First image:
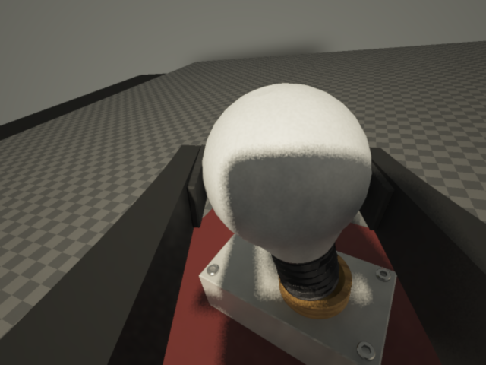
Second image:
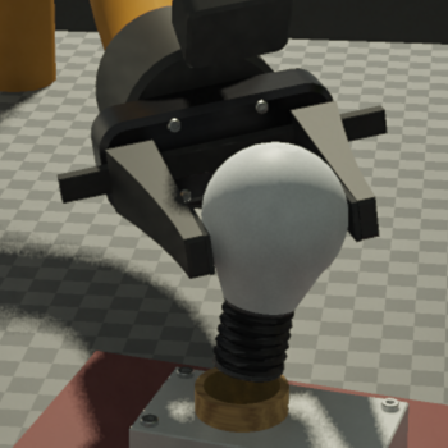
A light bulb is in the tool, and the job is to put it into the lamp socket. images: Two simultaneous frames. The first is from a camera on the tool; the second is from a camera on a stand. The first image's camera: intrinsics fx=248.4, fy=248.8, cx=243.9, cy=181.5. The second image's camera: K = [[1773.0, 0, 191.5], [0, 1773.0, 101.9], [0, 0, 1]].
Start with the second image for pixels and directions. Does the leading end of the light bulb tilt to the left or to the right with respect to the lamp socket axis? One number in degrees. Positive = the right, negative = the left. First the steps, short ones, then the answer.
Leading end at (247, 367)
50 mm back along its center line: (271, 233)
If it were straight, that would be at (247, 234)
The difference has a component of 23.7 px to the right
At about 2.95 px/mm, that's 23.7 / 2.95 = 8.0 mm
Its rear end leans asin(8.0 / 50) = 9° that way, so its leading end points to the left
Final answer: -9
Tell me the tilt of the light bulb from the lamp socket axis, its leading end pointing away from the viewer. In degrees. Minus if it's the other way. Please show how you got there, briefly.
If it were straight, the light bulb would be seen about 62° from end-on
It's seen about 65° from end-on
Its rear end leans 65 - 62 = 3° away from the viewer, so its leading end points toward the viewer
Final answer: -3
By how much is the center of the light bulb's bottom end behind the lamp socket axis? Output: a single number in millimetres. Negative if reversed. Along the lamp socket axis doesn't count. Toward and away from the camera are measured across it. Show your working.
The second image: leading end at (247, 367), lamp socket at (241, 385)
The first image: leading end at (308, 274), lamp socket at (313, 272)
Let g be the gap along the axis, d the offset away from the second image's camera, and s the offset to the right in the second image
s ≈ 2.0 mm
In the second image it looks 6.3 mm out along the axis: 0.88 g + 0.47 d = 6.3
In the first image it looks -0.9 mm out along the axis: 0.58 g - 0.81 d = -0.9
Solving: g = 4.7 mm, d = 4.5 mm
Final answer: 4.5
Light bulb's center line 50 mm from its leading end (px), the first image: (286, 184)
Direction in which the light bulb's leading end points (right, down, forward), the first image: [0.29, 0.79, 0.54]
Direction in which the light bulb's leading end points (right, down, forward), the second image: [-0.15, 0.95, 0.28]
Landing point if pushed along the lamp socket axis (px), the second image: (247, 379)
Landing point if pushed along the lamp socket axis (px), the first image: (308, 280)
